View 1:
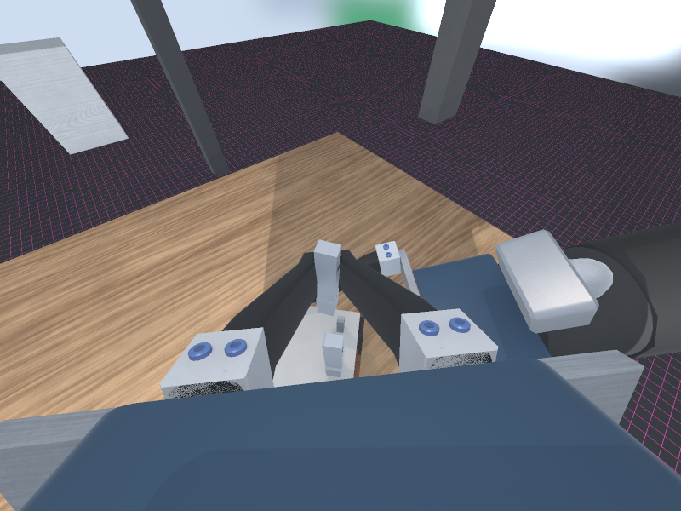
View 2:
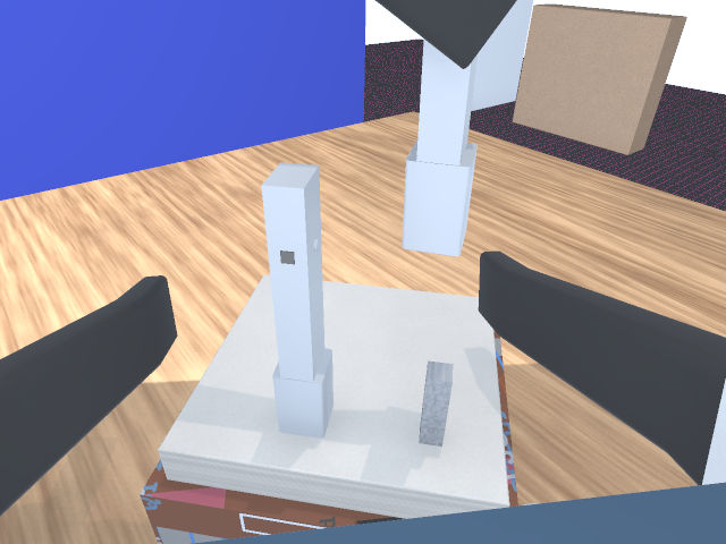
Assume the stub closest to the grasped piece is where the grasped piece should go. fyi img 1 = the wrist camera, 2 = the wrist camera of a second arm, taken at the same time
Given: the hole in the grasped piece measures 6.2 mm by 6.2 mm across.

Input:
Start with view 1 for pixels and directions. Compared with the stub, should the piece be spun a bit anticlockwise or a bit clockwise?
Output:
anticlockwise
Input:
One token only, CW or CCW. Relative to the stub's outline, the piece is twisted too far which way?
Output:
CW
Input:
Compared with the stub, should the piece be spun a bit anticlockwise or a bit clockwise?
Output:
anticlockwise
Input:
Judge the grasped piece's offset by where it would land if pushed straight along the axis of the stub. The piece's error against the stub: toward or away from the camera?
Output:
Toward
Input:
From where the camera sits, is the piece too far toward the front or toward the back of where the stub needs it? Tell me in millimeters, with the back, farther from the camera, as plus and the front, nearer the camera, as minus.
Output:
-2.6 mm
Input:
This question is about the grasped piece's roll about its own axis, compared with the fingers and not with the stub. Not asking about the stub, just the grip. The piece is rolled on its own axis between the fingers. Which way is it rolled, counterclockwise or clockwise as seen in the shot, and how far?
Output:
Clockwise, 21°
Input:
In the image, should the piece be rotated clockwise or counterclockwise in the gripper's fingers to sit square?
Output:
counterclockwise
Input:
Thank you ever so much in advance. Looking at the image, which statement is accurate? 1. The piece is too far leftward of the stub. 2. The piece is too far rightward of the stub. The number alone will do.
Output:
1
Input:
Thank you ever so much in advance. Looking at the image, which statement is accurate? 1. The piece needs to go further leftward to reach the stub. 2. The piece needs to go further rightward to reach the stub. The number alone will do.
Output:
2
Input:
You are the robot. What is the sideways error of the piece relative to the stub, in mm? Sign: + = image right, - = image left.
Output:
-9.5 mm
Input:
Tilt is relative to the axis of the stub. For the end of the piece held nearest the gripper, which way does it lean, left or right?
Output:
right
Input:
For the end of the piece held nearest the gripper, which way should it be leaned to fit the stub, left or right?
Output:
left
